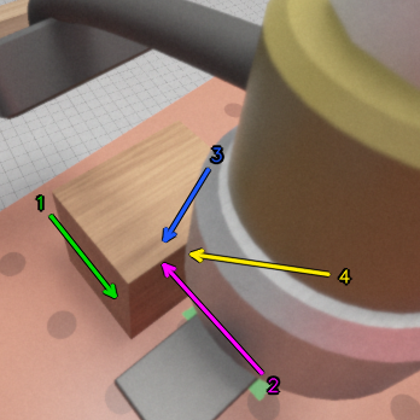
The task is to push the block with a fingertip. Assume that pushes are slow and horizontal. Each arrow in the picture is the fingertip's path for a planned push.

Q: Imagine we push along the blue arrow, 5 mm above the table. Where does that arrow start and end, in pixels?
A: From [208, 169] to [165, 239]

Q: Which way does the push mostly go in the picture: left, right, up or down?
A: down

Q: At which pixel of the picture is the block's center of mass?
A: [154, 229]

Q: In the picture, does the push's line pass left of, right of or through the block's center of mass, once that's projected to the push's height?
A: Through it

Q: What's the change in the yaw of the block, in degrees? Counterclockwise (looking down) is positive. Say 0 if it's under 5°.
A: 0
